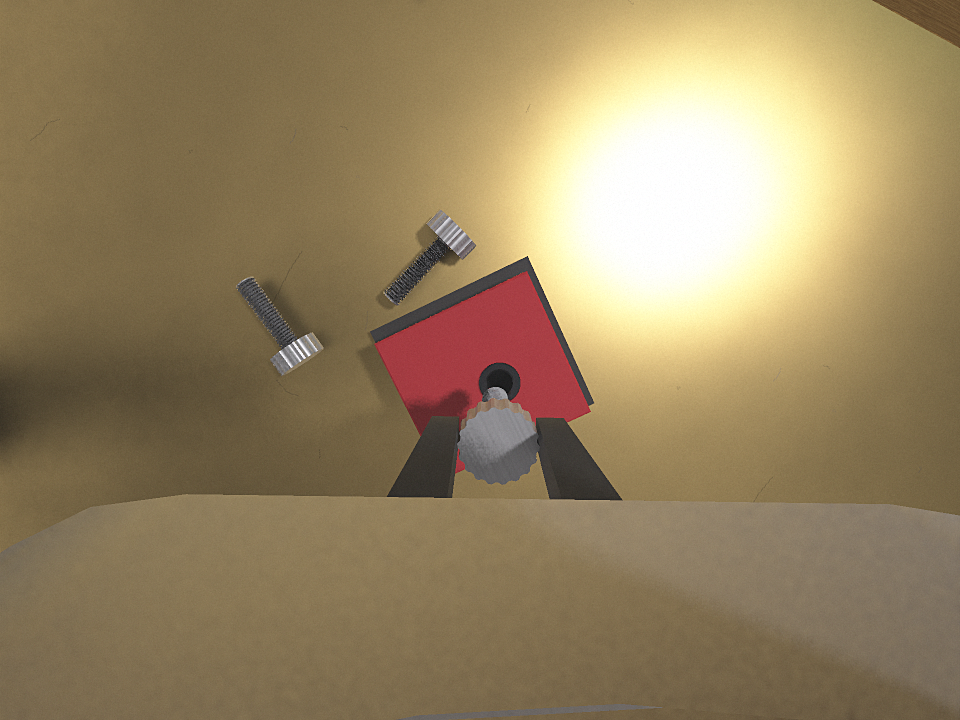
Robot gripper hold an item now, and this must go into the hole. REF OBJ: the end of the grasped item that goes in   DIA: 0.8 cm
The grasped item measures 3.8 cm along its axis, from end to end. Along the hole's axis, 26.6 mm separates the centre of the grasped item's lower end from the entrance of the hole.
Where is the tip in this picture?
(495, 399)
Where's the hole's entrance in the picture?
(499, 383)
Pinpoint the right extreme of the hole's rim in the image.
(512, 383)
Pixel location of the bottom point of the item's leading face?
(494, 411)
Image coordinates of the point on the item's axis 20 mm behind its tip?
(496, 421)
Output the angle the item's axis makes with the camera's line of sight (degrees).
17
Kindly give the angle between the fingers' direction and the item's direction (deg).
0
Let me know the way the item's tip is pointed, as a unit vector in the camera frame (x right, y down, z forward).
[0.01, -0.22, 0.98]
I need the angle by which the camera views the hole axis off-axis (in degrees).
11
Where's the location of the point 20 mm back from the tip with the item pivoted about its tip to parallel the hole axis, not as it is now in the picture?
(497, 415)
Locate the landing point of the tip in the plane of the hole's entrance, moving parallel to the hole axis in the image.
(493, 383)
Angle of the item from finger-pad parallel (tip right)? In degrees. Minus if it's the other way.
0
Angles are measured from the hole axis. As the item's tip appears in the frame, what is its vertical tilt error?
Tip tilted up
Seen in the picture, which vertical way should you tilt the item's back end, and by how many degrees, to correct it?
Up, 5°
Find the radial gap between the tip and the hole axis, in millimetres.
2.4
